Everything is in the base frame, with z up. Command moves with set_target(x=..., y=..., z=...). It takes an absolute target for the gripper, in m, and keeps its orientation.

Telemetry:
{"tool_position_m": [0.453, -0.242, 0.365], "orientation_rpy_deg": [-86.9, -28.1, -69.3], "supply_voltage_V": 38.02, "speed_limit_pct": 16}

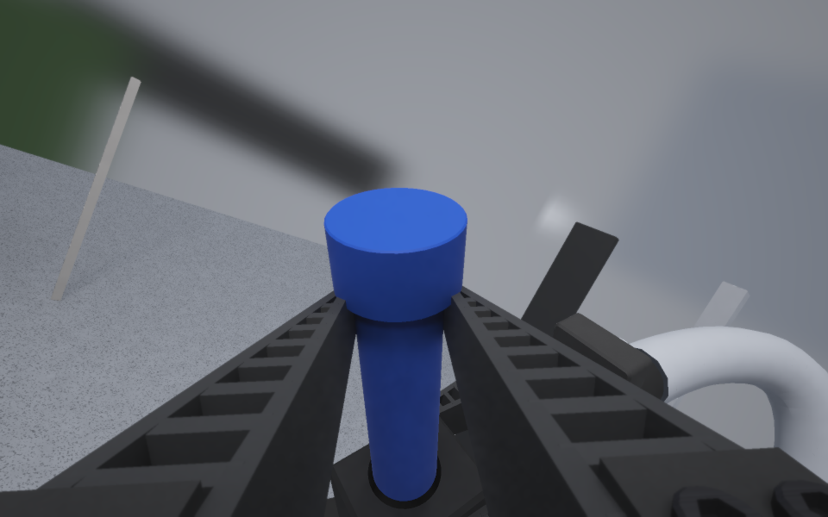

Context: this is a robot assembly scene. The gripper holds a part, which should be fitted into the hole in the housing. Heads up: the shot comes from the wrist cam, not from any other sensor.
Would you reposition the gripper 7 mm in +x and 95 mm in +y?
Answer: set_target(x=0.460, y=-0.147, z=0.365)
